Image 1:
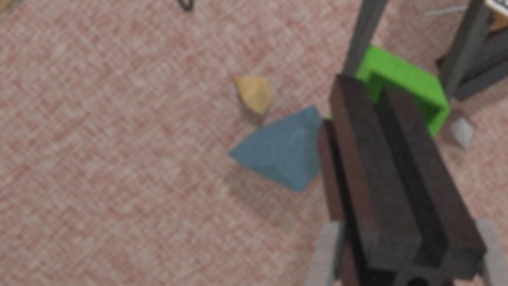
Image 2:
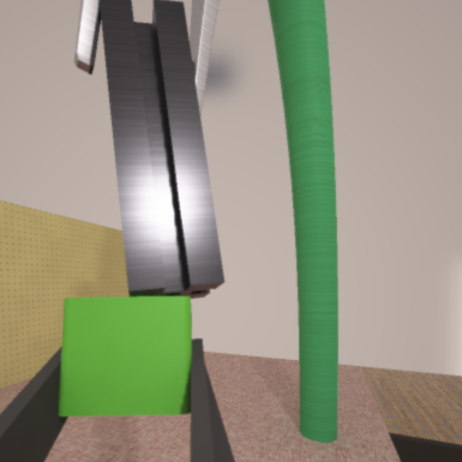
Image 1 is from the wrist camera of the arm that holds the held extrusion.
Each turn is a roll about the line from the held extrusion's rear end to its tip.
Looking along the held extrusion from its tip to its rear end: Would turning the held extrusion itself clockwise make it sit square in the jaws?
Yes
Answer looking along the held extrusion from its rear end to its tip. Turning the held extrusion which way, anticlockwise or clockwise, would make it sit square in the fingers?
Anticlockwise
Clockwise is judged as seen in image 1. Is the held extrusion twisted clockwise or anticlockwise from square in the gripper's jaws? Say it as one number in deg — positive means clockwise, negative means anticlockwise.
+20
